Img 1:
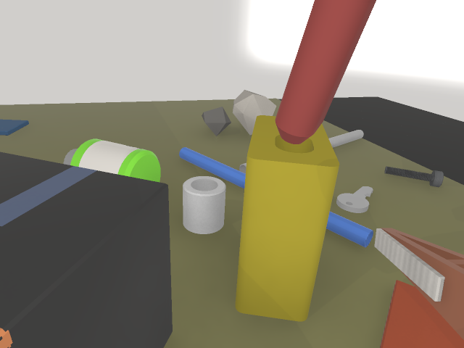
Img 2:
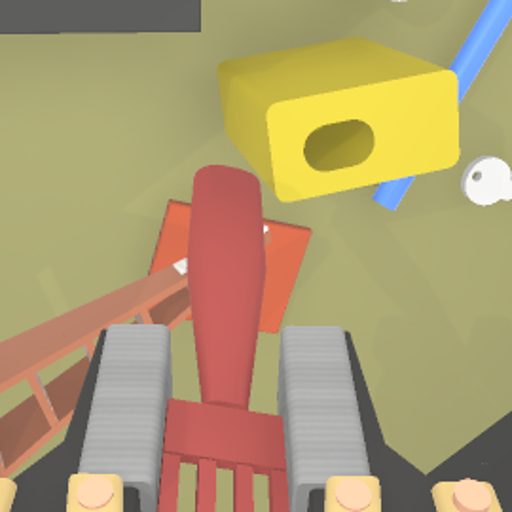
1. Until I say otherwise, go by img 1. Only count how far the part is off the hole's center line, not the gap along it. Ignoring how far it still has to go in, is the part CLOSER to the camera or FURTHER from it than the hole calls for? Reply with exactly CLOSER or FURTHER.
CLOSER

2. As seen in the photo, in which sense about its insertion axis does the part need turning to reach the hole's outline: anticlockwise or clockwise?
anticlockwise

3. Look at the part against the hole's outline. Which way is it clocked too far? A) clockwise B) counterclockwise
A

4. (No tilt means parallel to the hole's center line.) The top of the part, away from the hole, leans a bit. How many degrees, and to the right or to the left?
11° to the right

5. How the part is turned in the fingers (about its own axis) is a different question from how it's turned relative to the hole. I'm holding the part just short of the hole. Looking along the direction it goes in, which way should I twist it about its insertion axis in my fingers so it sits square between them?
Counterclockwise

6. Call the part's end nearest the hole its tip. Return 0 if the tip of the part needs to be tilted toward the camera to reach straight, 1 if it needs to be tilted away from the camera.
0
